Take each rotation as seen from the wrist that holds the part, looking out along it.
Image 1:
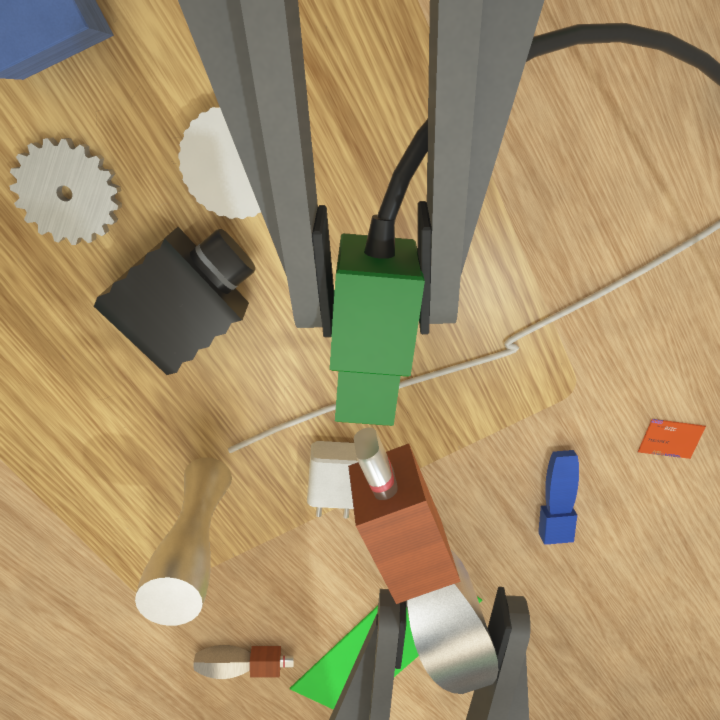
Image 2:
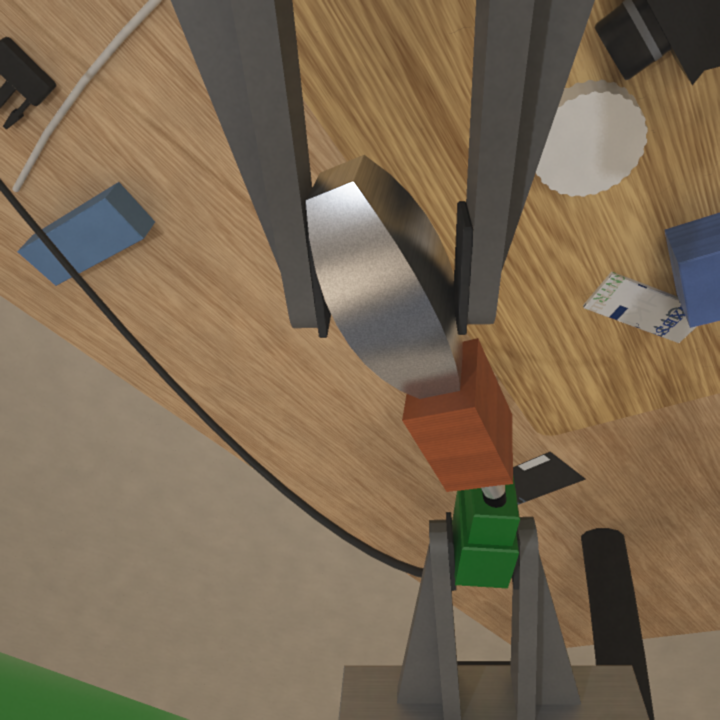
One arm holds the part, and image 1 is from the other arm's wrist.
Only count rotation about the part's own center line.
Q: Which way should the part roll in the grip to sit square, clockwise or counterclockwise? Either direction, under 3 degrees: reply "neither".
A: counterclockwise
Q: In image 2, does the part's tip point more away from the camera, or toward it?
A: away
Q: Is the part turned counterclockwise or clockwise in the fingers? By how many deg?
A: clockwise, 8 degrees
